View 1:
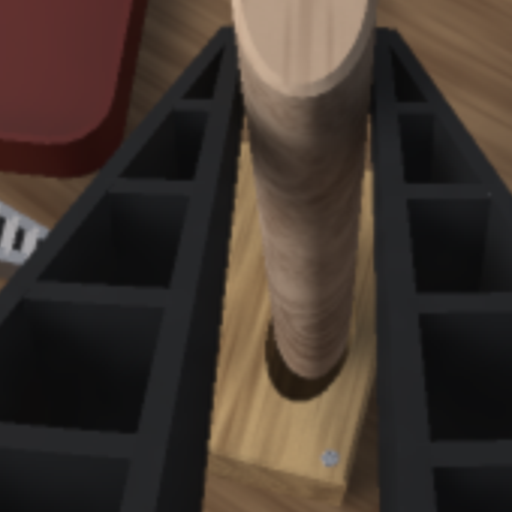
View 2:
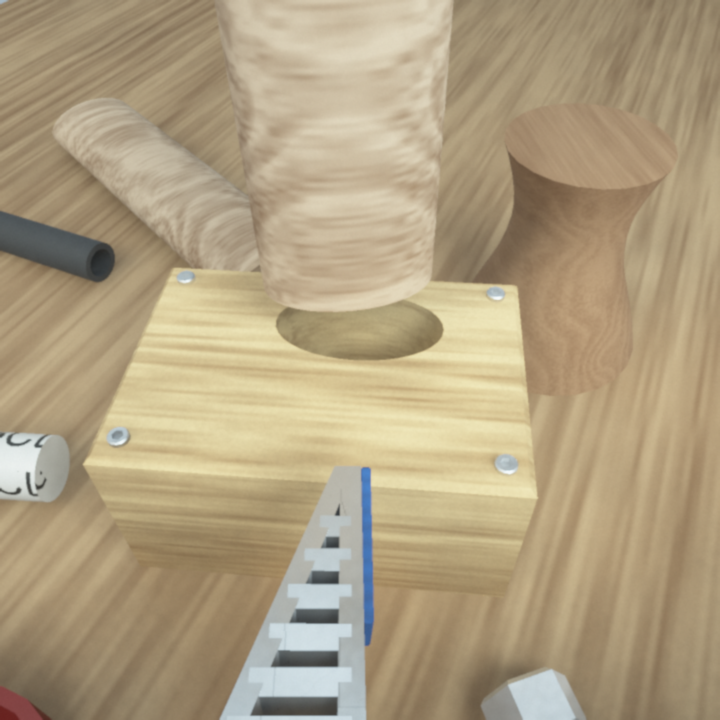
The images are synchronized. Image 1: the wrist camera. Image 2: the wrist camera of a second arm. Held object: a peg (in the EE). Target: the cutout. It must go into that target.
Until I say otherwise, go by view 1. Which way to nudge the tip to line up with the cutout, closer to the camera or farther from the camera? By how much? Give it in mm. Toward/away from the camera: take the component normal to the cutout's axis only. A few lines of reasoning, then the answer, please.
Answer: View 1: tip at [312, 309], cutout at [311, 331]
View 2: tip at [348, 283], cutout at [359, 325]
Let g be the gap along the axis, d the offset away from view 1's camera, and s the offset to the right in view 1
s ≈ 0.0 mm
In view 1 it looks 5.4 mm out along the axis: 0.28 g + 0.96 d = 5.4
In view 2 it looks 8.7 mm out along the axis: 0.72 g - 0.04 d + 0.69 s = 8.7
Solving: g = 12.2 mm, d = 2.1 mm
=> 2.1 mm closer
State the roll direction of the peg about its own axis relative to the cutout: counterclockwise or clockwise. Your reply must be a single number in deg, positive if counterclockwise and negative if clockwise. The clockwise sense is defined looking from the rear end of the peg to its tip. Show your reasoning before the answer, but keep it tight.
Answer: Across its tip, its midline runs from [278, 308] to [346, 310]
Matched to the cutout, that would run from [279, 302] to [345, 317]
So it's rolled about 12° counterclockwise
=> 12
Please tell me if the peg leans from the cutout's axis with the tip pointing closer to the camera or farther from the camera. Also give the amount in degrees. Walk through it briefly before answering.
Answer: Tip at [312, 309]
50 mm back along its center line: [310, 231]
If it were straight, that would be at [317, 233]
The difference has a component of 1.7 px farther from the camera
At about 4.67 px/mm, that's 1.7 / 4.67 = 0.4 mm
Its rear end leans asin(0.4 / 50) = 0° that way
=> 0°
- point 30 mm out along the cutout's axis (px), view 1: [313, 294]
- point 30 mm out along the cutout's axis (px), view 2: [356, 211]
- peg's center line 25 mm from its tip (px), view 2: [343, 180]
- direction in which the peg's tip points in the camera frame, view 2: [0.02, 0.66, 0.75]
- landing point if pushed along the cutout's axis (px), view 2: [350, 325]
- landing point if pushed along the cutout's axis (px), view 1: [311, 324]
